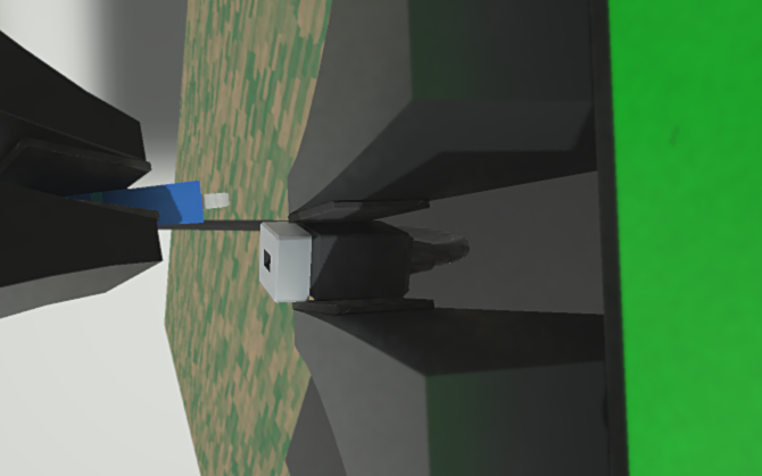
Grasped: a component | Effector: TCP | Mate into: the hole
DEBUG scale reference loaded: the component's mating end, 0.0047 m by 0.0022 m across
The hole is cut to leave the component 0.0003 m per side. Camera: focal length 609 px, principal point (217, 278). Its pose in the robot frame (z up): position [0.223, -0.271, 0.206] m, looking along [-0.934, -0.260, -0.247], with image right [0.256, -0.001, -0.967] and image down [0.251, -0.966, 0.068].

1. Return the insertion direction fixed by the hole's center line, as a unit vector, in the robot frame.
[0.13, -0.01, -0.99]
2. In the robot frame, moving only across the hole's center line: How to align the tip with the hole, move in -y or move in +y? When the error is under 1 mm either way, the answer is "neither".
-y
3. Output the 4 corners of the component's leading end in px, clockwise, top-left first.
(221, 194), (228, 193), (229, 205), (222, 206)
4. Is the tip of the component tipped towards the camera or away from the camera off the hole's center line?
Away
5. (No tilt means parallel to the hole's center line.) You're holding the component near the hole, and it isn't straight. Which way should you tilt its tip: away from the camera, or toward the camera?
toward
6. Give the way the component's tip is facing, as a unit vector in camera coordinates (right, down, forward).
[0.96, -0.12, 0.25]
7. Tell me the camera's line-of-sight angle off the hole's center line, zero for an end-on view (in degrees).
78
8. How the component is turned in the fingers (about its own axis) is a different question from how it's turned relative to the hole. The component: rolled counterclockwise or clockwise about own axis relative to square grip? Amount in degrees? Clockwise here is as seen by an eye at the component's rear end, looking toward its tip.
21° clockwise
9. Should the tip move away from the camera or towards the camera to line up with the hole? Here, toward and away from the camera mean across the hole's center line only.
Away
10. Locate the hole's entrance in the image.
(267, 260)
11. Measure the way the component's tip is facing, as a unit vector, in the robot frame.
[-0.01, 0.05, -1.00]
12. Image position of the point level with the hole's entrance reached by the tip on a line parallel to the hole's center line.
(271, 199)
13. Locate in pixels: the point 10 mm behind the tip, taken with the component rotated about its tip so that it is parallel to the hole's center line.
(165, 200)
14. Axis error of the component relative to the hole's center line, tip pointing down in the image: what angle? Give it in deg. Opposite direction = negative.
-5
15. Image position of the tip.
(225, 199)
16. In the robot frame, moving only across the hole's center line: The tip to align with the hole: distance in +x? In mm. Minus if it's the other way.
-1.8
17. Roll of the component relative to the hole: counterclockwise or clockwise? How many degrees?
10° counterclockwise
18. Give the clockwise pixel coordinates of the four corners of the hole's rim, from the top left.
(264, 249), (270, 256), (269, 272), (263, 264)
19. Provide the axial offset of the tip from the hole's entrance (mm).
7.7
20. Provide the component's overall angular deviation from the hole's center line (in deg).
9
